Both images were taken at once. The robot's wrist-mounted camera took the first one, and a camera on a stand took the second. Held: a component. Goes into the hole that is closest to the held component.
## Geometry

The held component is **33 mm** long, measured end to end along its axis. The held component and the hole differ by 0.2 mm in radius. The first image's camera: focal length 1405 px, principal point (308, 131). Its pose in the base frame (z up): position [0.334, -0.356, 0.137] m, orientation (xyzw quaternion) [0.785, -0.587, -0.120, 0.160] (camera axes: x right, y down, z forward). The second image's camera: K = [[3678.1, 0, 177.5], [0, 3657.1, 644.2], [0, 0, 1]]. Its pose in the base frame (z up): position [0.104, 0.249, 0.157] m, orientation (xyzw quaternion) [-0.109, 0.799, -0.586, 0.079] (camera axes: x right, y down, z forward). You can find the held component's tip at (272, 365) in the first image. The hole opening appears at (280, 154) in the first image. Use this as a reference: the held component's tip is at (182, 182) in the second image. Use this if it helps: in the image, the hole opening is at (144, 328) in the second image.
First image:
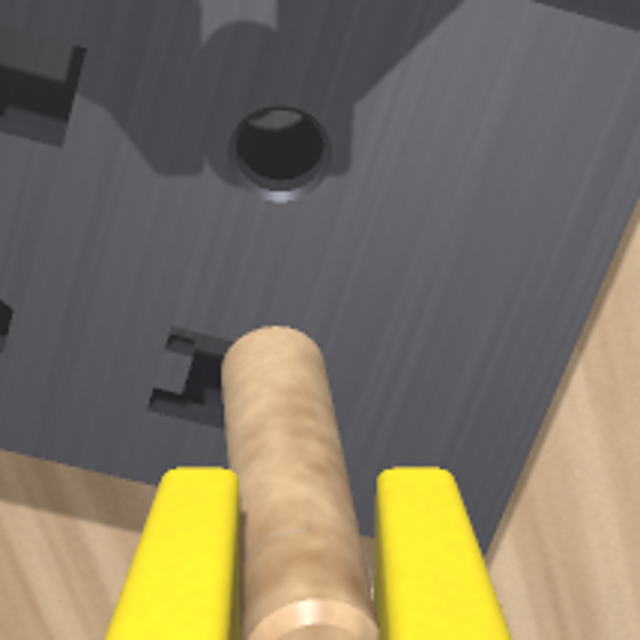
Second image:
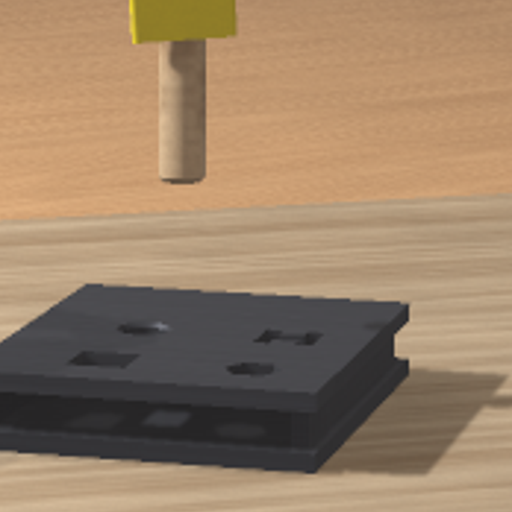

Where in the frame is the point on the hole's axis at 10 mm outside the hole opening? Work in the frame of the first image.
(278, 200)
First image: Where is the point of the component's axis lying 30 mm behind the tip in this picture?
(310, 632)
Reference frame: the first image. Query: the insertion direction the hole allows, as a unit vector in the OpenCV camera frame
[0.00, -0.39, 0.92]
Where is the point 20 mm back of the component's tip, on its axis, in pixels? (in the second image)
(182, 68)
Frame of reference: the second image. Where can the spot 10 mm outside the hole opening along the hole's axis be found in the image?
(144, 273)
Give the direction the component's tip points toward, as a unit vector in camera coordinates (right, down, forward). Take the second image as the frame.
[0.00, 0.98, 0.20]
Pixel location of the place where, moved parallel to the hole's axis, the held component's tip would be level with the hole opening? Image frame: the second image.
(181, 328)
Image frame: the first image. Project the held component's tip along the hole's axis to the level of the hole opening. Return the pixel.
(278, 217)
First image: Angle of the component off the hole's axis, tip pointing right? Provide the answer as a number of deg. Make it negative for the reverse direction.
-6
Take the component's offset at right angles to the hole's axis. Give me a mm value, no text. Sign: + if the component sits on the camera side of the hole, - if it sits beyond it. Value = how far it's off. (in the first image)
-7
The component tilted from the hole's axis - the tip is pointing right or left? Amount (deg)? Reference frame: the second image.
0°
